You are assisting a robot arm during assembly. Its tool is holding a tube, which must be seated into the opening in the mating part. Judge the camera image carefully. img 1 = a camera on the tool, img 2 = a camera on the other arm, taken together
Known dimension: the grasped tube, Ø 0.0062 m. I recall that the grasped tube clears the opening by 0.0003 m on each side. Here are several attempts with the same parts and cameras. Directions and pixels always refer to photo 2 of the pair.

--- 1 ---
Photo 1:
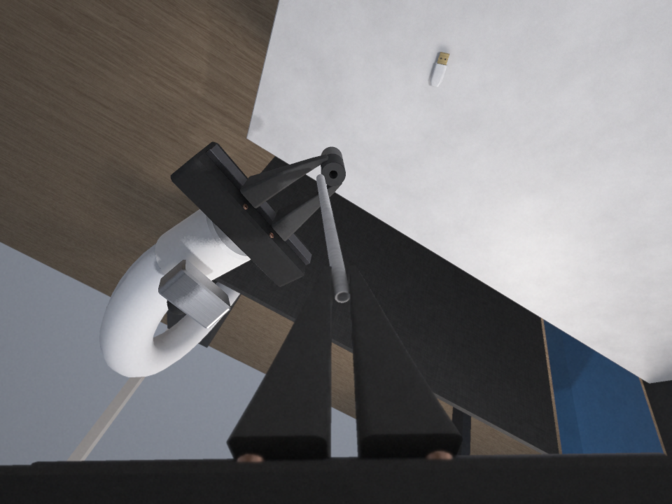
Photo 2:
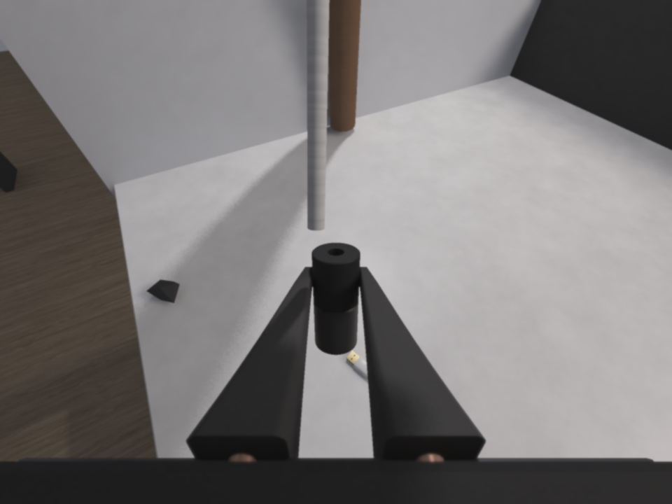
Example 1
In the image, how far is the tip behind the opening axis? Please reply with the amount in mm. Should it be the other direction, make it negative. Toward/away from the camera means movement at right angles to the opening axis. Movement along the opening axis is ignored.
-7.2
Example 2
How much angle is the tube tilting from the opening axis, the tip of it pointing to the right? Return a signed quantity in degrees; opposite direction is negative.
-2
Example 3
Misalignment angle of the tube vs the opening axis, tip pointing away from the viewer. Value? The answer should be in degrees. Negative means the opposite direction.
-3
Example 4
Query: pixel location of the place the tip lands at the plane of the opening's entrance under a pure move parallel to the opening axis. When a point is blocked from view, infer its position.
x=317, y=260
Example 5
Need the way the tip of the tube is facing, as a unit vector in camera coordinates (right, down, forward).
[-0.03, 0.92, 0.38]

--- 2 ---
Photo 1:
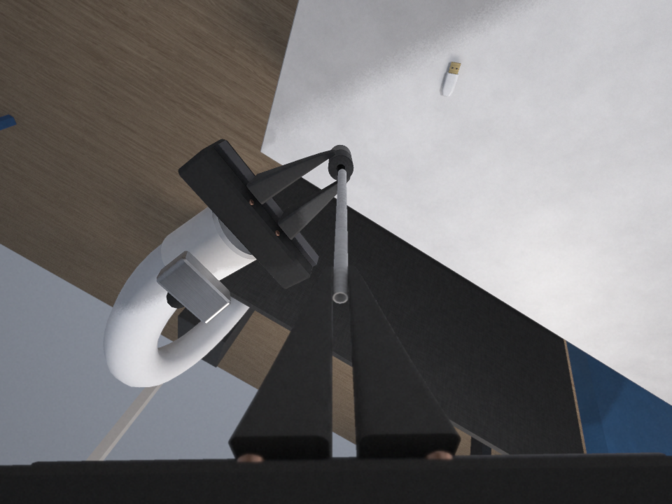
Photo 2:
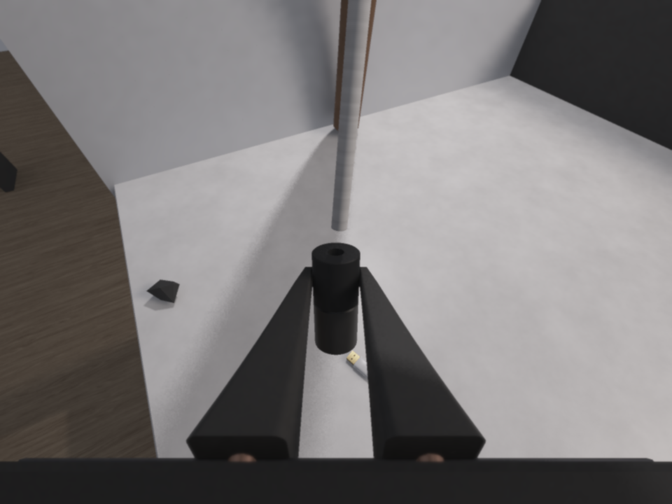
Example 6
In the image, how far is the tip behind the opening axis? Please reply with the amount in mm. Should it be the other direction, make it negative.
0.2
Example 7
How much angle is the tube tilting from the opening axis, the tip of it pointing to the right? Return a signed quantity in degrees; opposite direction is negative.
-4
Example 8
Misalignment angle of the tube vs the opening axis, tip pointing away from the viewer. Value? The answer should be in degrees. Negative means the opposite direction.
4
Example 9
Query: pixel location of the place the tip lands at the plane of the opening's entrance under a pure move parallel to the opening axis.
x=339, y=251
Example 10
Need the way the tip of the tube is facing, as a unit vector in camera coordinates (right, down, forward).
[-0.08, 0.86, 0.50]

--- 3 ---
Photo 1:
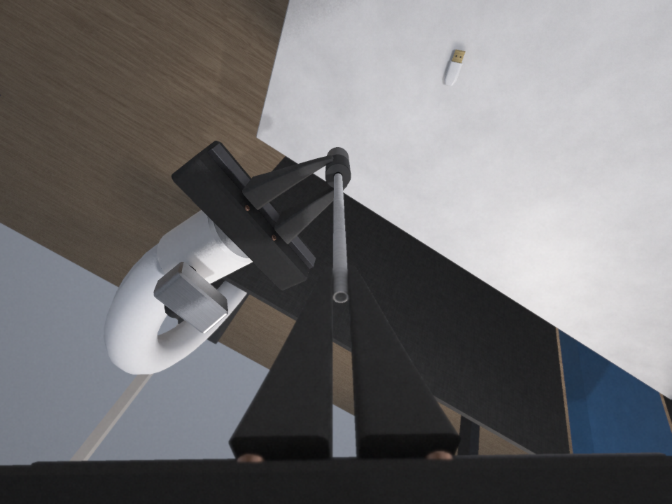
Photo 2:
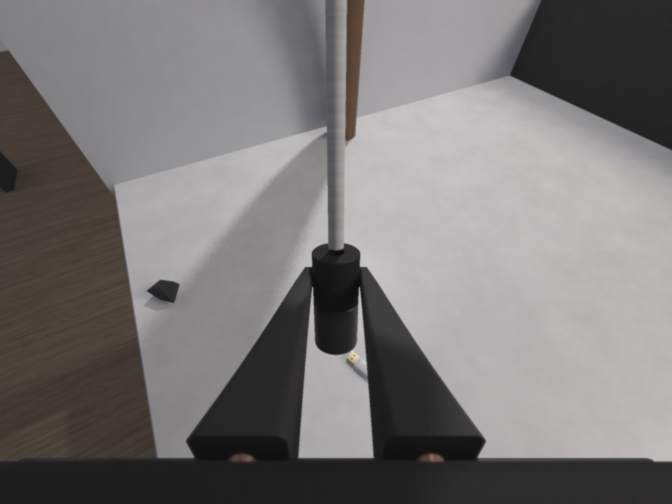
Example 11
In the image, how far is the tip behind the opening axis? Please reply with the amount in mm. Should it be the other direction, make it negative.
0.0
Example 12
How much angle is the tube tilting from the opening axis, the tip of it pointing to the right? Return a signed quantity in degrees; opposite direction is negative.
0
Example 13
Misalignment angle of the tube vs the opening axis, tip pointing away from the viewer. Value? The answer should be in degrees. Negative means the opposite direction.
0
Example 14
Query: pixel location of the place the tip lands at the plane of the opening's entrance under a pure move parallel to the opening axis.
x=336, y=252
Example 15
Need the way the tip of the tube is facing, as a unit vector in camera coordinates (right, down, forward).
[0.00, 0.90, 0.43]

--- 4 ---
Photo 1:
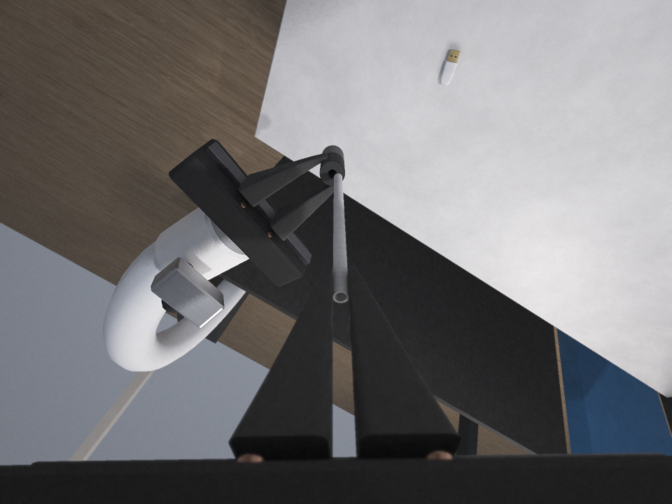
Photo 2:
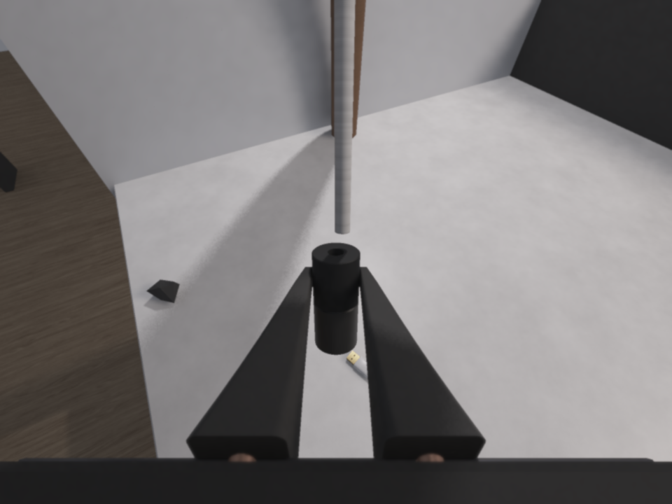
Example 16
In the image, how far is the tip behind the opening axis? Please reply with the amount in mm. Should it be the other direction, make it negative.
3.5
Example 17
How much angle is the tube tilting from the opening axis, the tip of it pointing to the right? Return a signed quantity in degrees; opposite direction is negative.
0
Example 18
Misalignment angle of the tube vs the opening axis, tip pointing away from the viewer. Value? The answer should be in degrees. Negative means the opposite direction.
0
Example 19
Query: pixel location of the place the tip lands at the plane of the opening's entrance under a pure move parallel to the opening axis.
x=342, y=248
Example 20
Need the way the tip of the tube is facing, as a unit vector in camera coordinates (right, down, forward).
[0.00, 0.90, 0.43]

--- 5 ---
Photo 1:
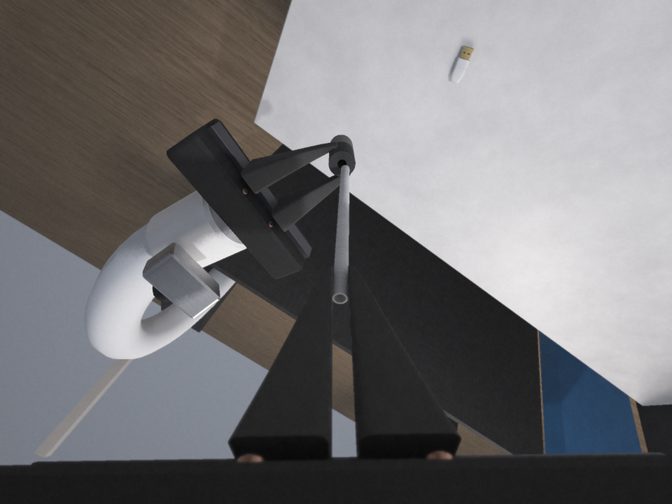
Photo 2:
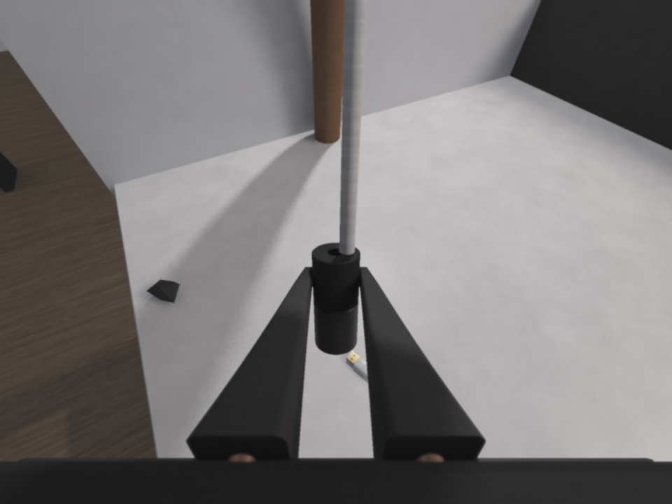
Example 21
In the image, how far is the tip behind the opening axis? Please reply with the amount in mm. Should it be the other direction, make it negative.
0.4
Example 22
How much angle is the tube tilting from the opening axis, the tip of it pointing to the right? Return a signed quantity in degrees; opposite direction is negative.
-1
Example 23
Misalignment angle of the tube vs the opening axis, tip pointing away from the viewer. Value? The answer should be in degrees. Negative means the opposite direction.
3
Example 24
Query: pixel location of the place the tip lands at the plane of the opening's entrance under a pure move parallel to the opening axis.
x=346, y=251
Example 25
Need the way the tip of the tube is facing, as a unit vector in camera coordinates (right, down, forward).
[-0.01, 0.88, 0.48]

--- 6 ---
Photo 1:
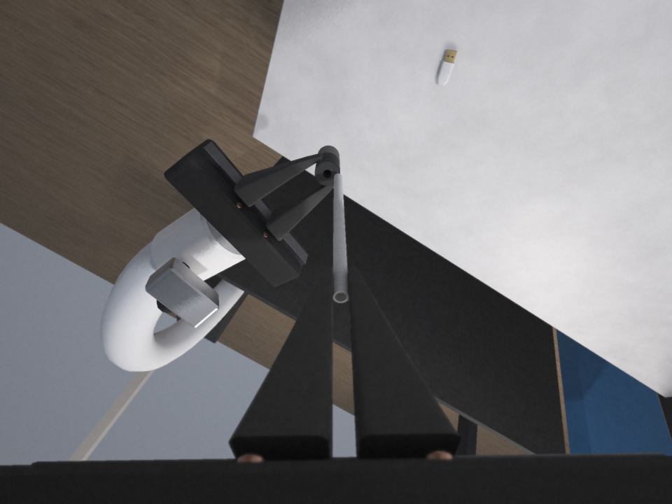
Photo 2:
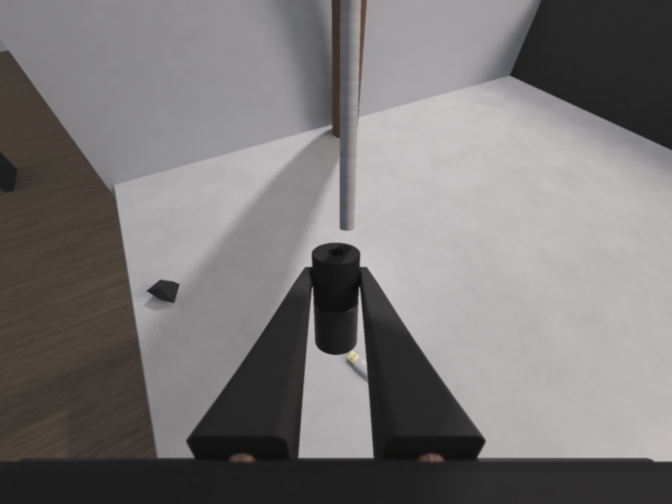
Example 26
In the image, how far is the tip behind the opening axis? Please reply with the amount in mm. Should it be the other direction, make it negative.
6.9
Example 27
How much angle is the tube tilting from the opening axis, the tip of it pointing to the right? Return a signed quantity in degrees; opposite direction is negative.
0
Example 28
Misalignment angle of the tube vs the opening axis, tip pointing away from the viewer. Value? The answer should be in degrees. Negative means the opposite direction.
0
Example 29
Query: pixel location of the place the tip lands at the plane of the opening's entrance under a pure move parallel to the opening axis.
x=346, y=245
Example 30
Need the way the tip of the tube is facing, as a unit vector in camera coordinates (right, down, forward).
[0.00, 0.90, 0.43]
